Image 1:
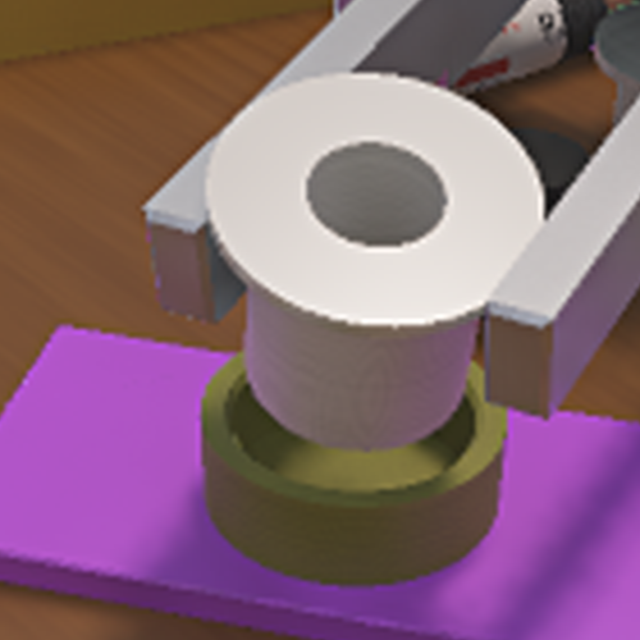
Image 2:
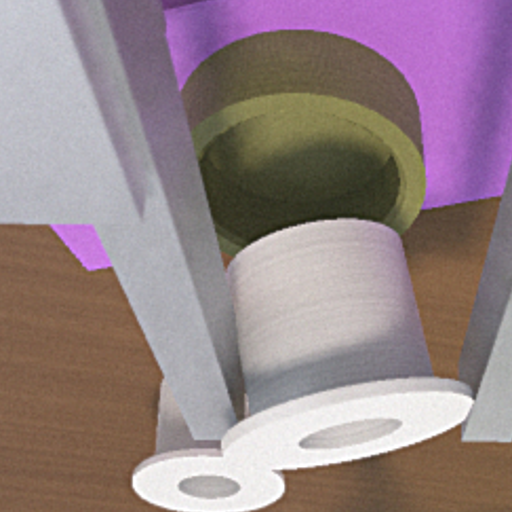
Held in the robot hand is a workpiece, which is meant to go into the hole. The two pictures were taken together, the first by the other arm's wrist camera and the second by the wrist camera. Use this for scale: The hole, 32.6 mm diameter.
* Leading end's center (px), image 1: [356, 361]
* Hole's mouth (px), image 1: [354, 410]
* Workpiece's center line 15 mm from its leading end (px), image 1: [366, 277]
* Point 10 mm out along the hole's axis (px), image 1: [356, 345]
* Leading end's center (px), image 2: [314, 263]
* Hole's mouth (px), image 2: [298, 192]
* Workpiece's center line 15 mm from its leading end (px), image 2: [333, 352]
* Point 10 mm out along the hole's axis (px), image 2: [298, 242]
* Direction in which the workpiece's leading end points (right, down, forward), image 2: [-0.20, -0.94, 0.27]
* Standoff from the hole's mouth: 1.1 cm
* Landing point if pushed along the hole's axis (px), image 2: [313, 210]
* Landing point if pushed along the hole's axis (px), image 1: [354, 432]
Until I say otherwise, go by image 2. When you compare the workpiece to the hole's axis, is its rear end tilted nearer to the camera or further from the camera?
Further
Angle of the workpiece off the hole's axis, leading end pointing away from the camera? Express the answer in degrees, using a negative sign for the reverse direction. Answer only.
-12
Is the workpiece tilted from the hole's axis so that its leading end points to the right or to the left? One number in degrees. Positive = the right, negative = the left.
-10
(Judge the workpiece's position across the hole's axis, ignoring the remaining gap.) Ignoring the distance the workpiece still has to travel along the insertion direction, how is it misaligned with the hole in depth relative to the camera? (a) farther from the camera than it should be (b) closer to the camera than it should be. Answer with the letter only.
a
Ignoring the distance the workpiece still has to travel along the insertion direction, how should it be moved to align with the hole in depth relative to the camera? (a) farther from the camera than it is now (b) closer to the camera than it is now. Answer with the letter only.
b
